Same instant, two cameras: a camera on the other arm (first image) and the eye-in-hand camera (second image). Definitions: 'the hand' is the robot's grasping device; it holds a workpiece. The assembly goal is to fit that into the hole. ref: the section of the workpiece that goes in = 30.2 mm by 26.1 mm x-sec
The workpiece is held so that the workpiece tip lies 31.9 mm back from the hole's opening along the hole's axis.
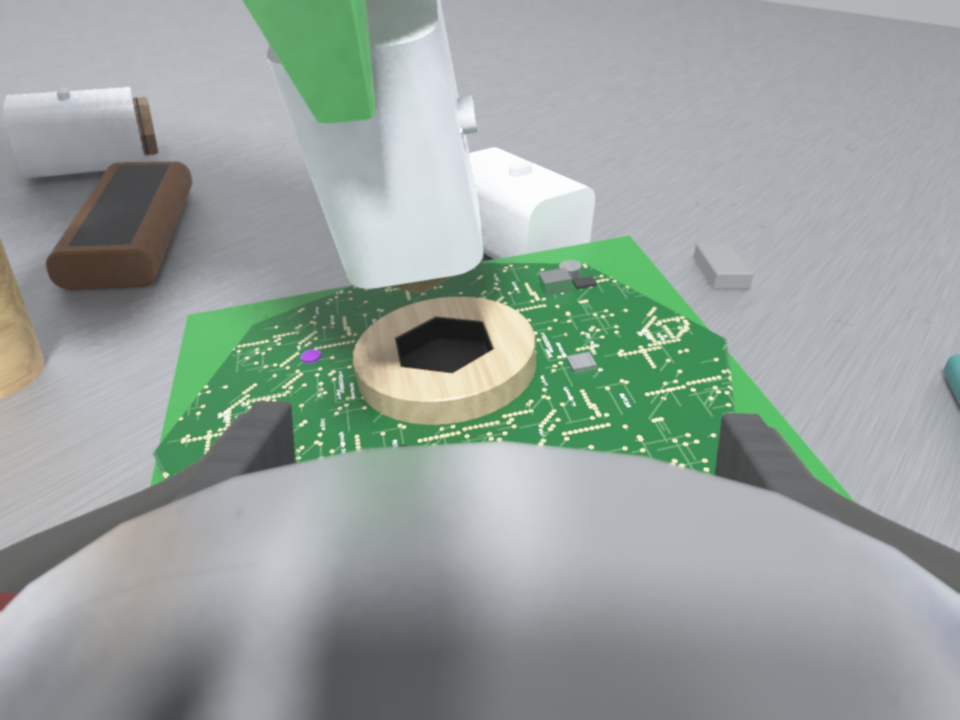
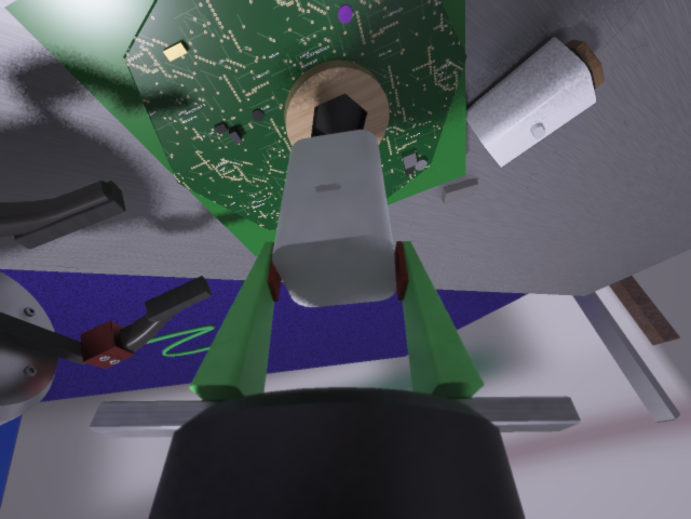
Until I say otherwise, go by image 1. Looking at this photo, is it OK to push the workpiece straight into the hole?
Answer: No. Swing the workpiece's tail end 5.1° right and 10.0° to the far side, pivoting on its tip. Turn it 9.5° counterclockwise, as seen from its tail end. Move the workpiece 3 mm right and 6 mm to the far side. Then guide it straight in.
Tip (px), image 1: (421, 258)
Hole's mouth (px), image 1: (443, 343)
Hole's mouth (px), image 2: (338, 124)
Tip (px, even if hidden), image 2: (338, 161)
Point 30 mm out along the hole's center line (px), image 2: (351, 159)
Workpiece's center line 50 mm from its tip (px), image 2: (338, 242)
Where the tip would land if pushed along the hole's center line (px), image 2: (326, 124)
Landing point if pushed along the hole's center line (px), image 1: (436, 356)

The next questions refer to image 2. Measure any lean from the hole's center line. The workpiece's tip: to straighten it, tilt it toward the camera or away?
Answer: Toward, by 5.4°.

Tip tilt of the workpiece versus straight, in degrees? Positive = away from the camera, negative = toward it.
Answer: +5.4°
